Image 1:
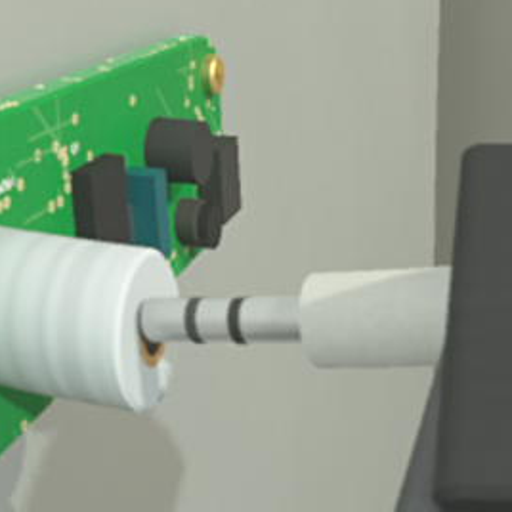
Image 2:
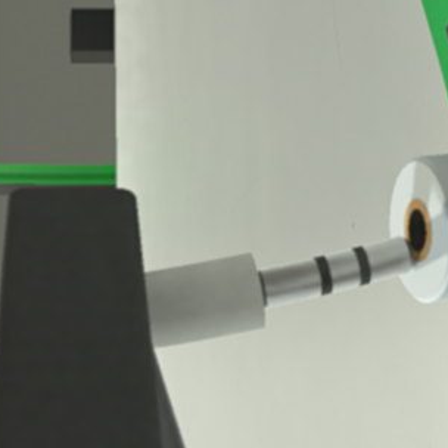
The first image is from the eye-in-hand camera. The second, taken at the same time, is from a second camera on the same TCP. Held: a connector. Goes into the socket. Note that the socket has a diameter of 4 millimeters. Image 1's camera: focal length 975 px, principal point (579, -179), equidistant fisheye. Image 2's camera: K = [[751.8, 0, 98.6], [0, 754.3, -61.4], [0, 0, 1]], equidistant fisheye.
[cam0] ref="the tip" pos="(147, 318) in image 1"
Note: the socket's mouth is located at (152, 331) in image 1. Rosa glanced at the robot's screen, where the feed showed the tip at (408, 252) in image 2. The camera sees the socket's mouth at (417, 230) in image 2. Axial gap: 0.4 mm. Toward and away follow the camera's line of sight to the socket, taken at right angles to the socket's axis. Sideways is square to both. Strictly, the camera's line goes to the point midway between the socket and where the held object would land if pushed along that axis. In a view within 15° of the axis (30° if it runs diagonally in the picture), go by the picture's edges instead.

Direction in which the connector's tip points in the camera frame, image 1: [-0.99, 0.15, 0.06]
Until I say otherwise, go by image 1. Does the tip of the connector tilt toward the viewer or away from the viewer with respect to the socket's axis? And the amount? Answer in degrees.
9 degrees away
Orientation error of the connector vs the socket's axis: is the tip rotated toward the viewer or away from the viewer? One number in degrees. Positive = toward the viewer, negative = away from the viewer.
-9
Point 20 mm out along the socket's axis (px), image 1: (409, 355)
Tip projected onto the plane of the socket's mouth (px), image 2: (412, 252)
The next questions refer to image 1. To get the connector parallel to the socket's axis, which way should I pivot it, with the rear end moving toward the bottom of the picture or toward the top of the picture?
Down
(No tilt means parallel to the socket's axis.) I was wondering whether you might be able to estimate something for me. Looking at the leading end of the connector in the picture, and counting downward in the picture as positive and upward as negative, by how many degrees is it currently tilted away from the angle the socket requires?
+5°
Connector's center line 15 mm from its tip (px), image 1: (331, 320)
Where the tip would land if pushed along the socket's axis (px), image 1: (142, 318)
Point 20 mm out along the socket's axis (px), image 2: (194, 249)
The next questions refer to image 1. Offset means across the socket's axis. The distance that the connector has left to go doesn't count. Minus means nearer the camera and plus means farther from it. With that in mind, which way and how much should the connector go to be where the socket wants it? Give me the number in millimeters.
+2.2 mm
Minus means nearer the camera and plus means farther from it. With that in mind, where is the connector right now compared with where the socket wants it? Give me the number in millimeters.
-2.2 mm
